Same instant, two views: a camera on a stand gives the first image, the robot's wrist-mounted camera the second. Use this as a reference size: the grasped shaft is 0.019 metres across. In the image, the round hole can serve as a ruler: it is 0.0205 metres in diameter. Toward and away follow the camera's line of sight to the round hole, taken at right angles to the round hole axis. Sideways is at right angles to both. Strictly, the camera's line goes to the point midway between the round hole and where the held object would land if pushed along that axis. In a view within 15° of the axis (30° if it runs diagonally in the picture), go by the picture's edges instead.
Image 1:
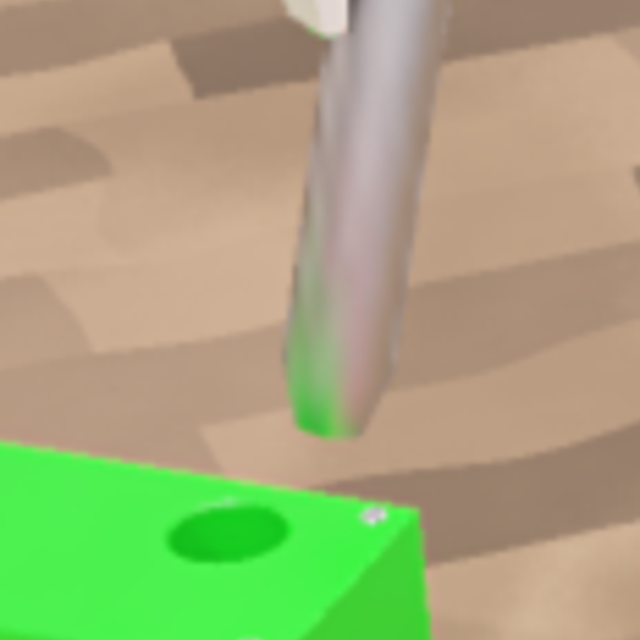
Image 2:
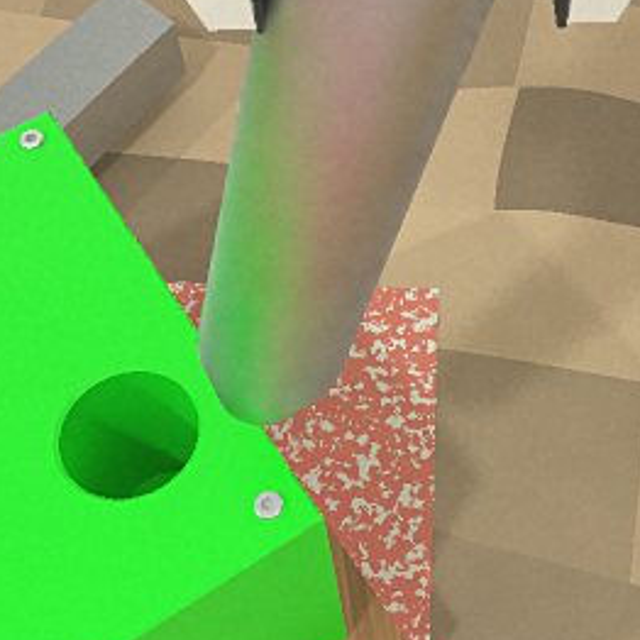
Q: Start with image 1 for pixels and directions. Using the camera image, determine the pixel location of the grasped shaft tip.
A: (329, 425)
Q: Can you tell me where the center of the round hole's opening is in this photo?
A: (228, 531)
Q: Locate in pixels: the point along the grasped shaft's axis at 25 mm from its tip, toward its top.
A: (349, 286)
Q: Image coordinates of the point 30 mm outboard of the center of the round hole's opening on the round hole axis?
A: (207, 371)
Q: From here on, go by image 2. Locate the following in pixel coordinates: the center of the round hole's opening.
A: (128, 430)
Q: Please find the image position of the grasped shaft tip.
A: (260, 384)
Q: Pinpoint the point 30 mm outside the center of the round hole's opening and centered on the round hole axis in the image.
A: (76, 322)
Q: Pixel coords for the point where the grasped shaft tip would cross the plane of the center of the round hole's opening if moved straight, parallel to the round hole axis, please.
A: (271, 427)
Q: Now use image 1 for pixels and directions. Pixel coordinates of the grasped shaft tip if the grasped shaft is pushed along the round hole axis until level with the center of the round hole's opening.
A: (336, 492)
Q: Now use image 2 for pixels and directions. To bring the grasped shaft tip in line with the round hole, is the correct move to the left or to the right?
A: Left
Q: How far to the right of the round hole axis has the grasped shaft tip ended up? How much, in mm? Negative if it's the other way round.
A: 19.1
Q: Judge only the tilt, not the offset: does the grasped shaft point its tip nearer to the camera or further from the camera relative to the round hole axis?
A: Further
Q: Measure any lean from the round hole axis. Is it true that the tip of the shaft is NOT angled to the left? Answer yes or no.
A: no
